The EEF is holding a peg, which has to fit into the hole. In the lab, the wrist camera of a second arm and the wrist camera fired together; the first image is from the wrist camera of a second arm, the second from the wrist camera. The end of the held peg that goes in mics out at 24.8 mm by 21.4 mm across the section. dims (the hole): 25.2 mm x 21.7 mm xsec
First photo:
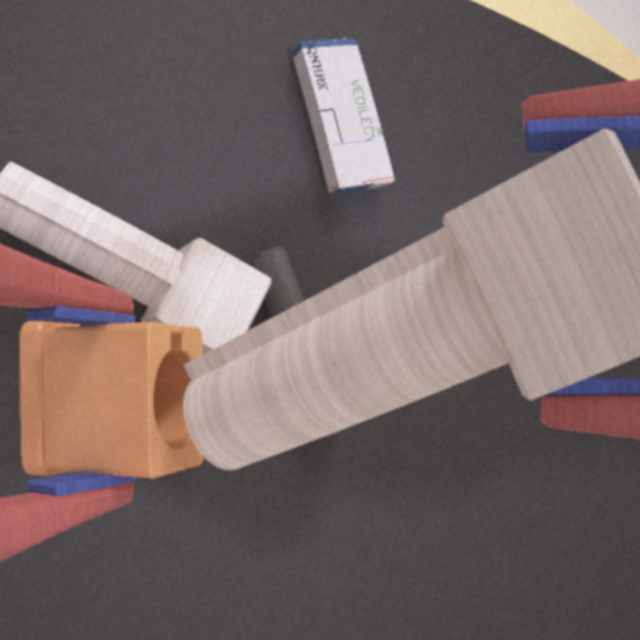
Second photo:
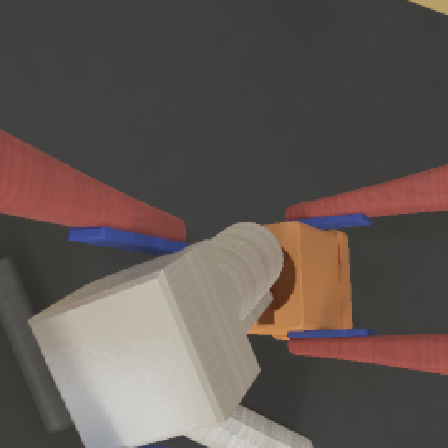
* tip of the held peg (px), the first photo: (219, 421)
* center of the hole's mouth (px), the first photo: (178, 398)
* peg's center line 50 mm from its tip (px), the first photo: (424, 330)
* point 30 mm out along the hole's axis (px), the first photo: (309, 399)
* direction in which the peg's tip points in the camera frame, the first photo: [-0.65, 0.35, 0.67]
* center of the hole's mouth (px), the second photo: (263, 277)
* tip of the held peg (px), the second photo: (247, 257)
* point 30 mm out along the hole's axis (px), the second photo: (208, 267)
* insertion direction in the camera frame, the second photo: [0.57, 0.03, 0.82]
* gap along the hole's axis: 10.3 mm
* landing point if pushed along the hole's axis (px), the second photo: (265, 261)
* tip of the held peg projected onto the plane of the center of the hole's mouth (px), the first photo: (177, 420)

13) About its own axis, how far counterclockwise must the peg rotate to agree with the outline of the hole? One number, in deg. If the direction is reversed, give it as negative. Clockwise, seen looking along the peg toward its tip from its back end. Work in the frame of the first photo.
-11.8

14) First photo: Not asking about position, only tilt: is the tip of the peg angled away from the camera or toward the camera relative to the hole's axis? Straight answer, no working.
away

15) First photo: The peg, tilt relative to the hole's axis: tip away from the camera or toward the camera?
away

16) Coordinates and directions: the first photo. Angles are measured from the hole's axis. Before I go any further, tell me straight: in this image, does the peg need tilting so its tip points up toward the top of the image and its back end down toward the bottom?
Yes

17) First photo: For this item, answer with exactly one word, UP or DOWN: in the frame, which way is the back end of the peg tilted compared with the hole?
UP

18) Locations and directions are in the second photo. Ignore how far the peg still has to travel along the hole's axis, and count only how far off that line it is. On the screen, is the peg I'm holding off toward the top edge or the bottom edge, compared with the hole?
top
